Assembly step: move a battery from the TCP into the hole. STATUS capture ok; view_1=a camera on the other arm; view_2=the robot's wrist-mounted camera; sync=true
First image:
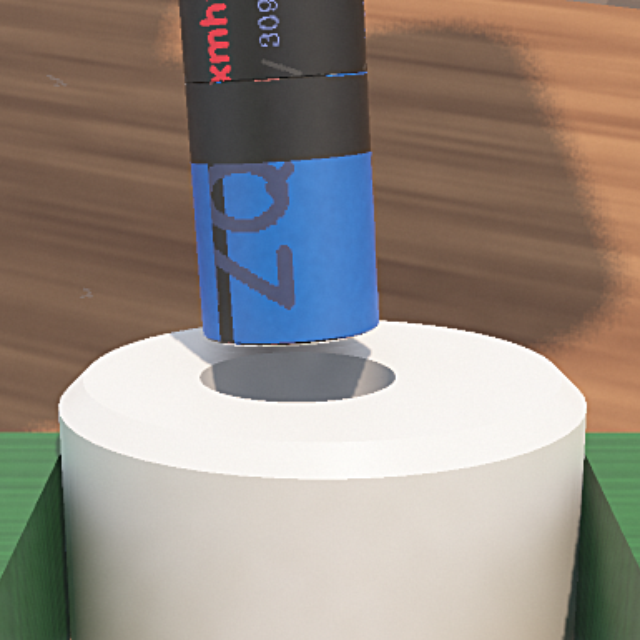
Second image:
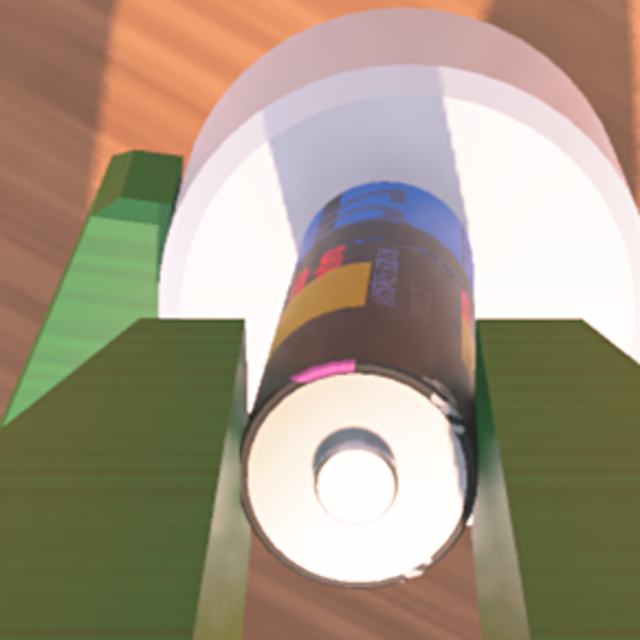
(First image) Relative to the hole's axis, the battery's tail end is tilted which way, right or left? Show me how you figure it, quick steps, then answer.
Tip at (291, 332)
20 mm back along its center line: (275, 78)
If it were straight, that would be at (290, 79)
The difference has a component of 14.3 px left
At about 12.86 px/mm, that's 14.3 / 12.86 = 1.1 mm
Its tail end leans asin(1.1 / 20) = 3° that way, so its tip points right
So: left

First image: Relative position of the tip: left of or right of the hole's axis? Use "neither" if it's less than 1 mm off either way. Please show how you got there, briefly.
Tip at (291, 332), hole at (297, 375)
Gap along the axis ≈ 2.1 mm
Pushed straight in, it lands at (291, 357)
Its miss has a component of 6.2 px left
Scale that way ≈ 12.51 px/mm
Offset = 6.2 / 12.51 = 0.5 mm
So: neither

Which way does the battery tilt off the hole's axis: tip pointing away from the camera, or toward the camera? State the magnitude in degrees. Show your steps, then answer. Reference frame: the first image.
Tip at (291, 332)
20 mm back along its center line: (275, 78)
If it were straight, that would be at (290, 79)
The difference has a component of 1.6 px away from the camera
At about 1.1 px/mm, that's 1.6 / 1.1 = 1.5 mm
Its tail end leans asin(1.5 / 20) = 4° that way, so its tip points toward the camera
So: 4° toward

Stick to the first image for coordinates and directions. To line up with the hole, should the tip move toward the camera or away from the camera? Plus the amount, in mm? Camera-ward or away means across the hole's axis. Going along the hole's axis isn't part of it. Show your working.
The first image: tip at (291, 332), hole at (297, 375)
The second image: tip at (386, 267), hole at (383, 326)
Let g be the gap along the axis, d the offset away from the first image's camera, and s the offset to the right in the first image
s ≈ -0.5 mm
In the first image it looks 3.5 mm out along the axis: 0.97 g + 0.26 d = 3.5
In the second image it looks -4.7 mm out along the axis: 0.35 g - 0.93 d + 0.14 s = -4.7
Solving: g = 2.1 mm, d = 5.8 mm
So: 5.8 mm toward
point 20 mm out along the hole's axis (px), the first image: (296, 114)
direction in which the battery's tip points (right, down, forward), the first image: [0.06, 0.97, 0.25]
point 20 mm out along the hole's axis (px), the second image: (385, 420)
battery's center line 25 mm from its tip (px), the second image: (374, 356)
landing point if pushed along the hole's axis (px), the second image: (386, 258)
